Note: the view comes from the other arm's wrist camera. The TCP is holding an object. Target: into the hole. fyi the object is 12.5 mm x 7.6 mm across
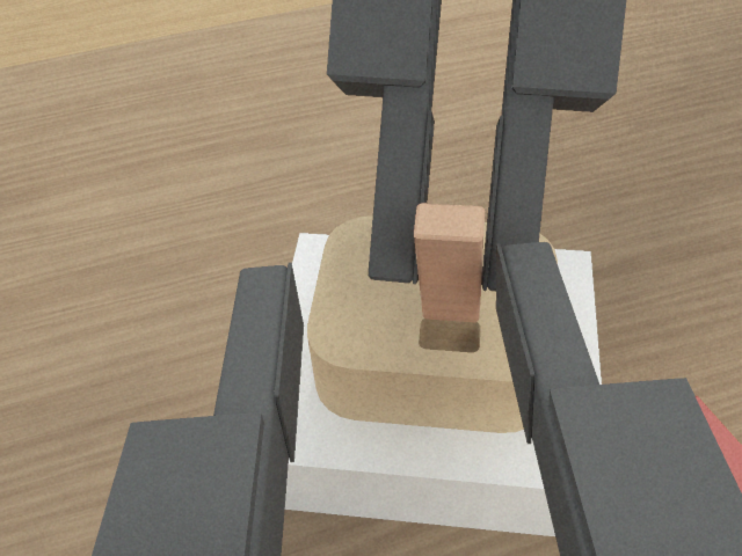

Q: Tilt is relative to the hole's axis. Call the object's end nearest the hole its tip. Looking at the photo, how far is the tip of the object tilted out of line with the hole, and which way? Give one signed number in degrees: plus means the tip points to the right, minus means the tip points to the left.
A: 2°
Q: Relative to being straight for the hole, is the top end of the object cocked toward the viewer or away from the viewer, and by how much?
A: Toward the viewer, 14°
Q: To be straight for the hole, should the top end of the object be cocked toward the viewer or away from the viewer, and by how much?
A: Away from the viewer, 14°
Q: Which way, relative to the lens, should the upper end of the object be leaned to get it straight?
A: Away from the lens
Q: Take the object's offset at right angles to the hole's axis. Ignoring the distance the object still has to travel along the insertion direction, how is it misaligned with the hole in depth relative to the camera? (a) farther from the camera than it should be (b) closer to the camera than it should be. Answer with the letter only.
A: b
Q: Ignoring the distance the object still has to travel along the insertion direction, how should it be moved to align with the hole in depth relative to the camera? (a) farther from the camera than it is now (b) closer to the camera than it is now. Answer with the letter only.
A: a
